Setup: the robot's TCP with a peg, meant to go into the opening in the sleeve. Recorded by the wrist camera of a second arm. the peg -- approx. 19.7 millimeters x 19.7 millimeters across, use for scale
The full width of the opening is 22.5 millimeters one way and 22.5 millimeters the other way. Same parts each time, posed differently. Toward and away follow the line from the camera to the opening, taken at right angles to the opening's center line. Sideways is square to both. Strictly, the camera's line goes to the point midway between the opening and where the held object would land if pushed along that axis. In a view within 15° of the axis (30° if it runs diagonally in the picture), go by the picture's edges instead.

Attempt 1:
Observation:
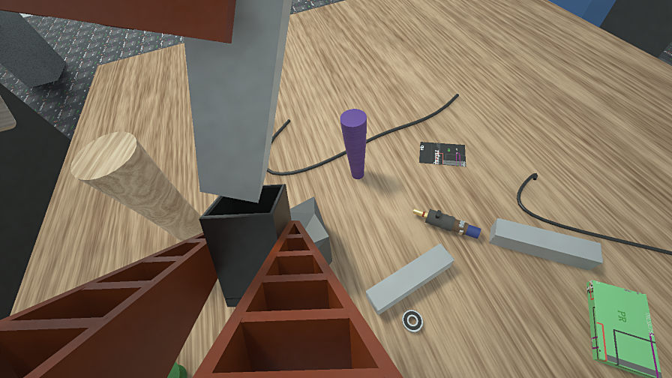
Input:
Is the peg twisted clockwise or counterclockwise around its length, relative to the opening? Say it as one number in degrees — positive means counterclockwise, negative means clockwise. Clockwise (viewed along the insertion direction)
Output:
2.0
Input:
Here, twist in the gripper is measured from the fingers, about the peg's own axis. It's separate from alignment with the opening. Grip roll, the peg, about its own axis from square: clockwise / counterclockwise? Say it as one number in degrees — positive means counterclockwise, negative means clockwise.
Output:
4.6
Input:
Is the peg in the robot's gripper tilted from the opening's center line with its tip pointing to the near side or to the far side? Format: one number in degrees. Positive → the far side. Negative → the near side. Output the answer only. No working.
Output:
27.3
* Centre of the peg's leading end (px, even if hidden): (236, 179)
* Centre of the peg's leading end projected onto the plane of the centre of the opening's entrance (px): (241, 199)

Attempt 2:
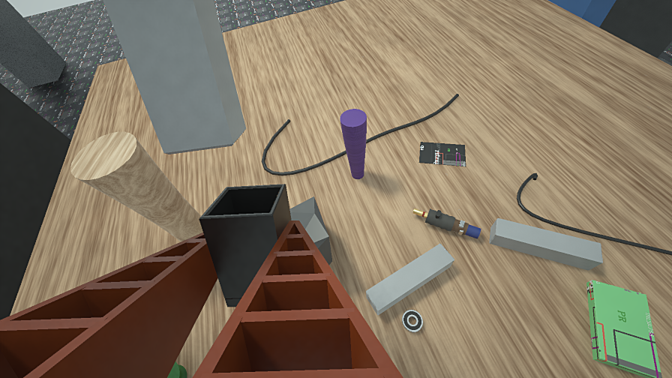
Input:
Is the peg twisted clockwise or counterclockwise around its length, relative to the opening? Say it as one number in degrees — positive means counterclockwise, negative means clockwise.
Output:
6.3
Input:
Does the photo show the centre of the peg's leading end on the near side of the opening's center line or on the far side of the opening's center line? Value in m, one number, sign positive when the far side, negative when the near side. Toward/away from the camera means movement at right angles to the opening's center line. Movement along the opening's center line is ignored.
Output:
-0.008
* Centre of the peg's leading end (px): (210, 142)
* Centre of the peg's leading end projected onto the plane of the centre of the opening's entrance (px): (228, 212)

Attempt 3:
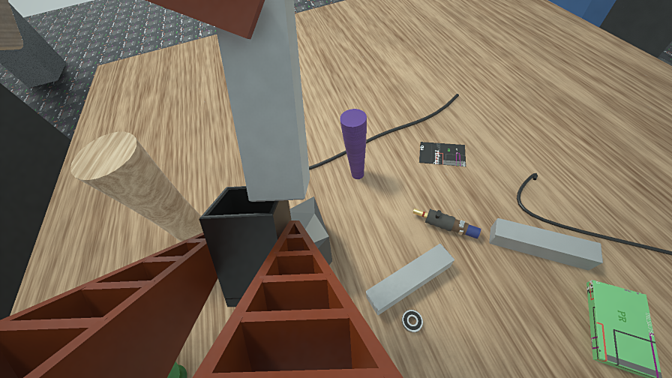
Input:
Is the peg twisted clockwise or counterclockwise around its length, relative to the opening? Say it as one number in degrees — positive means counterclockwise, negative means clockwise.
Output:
0.4
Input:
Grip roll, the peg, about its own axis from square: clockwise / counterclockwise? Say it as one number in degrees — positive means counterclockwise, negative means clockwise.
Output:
0.0
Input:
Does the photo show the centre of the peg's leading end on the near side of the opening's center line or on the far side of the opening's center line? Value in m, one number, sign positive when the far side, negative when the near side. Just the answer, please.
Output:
-0.005
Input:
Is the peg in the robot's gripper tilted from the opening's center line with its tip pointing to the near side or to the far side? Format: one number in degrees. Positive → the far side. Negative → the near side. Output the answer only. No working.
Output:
-1.5
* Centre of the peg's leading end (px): (282, 190)
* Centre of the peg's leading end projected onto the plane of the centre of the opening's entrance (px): (283, 197)

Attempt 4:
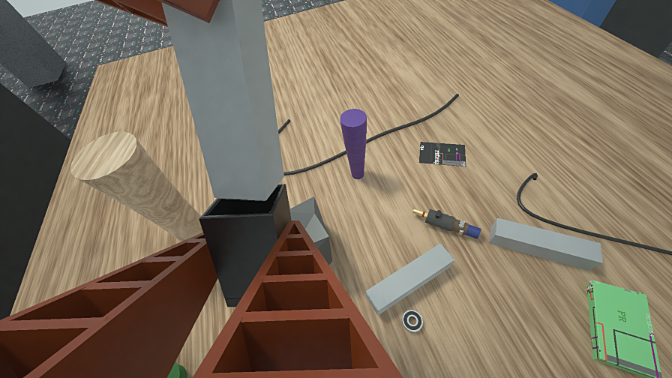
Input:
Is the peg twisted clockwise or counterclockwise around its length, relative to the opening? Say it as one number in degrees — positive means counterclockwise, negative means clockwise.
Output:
-8.4
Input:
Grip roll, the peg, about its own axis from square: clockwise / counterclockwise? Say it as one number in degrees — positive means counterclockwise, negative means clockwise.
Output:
-21.1
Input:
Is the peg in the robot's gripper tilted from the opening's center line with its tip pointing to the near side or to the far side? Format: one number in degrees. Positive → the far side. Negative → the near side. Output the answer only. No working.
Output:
2.3
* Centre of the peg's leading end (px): (251, 188)
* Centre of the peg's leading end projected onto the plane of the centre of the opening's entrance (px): (253, 197)
